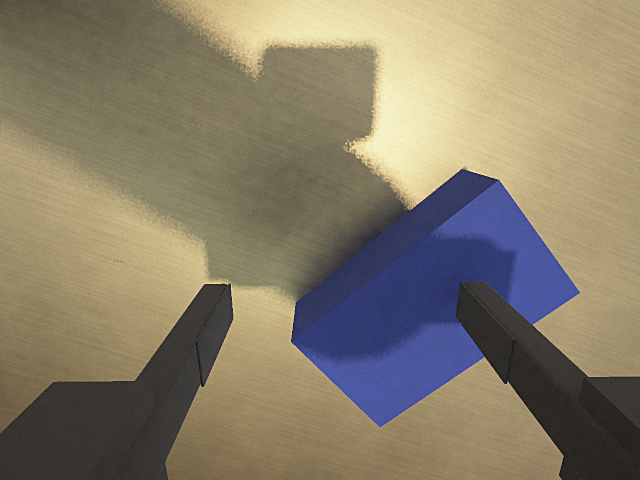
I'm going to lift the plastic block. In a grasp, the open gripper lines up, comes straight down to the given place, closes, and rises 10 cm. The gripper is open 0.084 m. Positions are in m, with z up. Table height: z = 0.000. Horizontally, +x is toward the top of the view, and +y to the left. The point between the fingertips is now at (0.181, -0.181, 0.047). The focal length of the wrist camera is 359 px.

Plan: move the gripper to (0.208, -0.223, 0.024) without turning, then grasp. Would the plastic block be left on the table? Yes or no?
Yes
